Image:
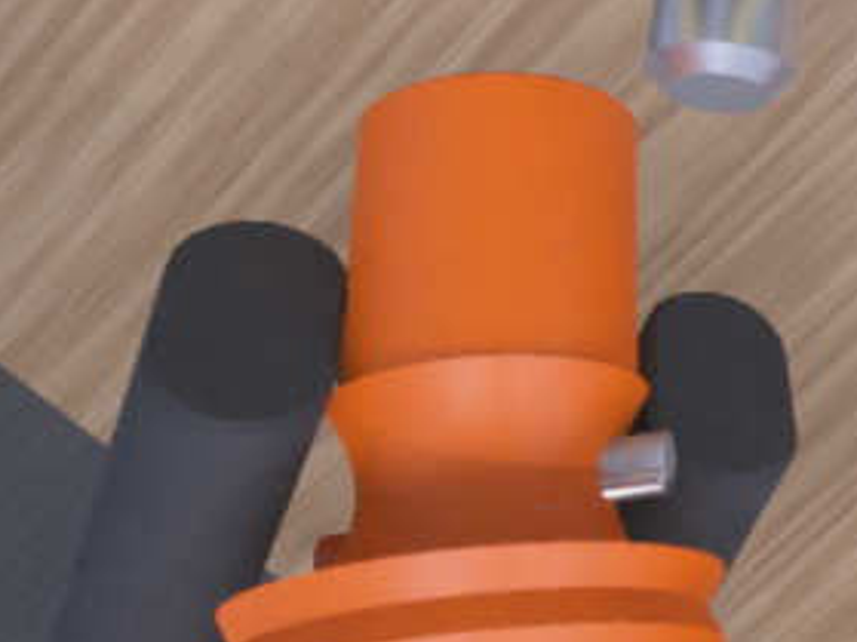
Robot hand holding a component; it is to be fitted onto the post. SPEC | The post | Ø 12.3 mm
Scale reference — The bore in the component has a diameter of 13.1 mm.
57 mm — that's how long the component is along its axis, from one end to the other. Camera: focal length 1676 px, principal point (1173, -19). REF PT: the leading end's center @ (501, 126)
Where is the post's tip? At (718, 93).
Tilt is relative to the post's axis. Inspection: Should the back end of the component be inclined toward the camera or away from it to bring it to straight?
The back end should be inclined 4° away from the camera.
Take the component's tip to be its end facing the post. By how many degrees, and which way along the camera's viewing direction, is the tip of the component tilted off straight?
4° away from the camera
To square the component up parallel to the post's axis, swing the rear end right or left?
left
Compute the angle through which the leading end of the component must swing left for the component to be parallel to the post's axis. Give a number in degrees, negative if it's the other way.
-8
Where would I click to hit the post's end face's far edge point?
(713, 112)
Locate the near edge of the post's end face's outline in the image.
(724, 73)
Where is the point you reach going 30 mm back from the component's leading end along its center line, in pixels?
(486, 517)
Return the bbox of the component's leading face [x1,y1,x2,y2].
[359, 70, 635, 176]
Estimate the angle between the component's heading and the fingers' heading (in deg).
65°
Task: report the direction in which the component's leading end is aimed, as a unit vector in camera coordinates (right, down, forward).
[-0.15, -0.88, 0.46]
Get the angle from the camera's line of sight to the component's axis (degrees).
66°
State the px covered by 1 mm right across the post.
12.7
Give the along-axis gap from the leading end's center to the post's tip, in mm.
4.0 mm
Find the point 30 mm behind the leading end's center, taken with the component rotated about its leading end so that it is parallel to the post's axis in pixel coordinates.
(425, 523)
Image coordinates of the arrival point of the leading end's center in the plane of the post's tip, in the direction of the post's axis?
(510, 80)
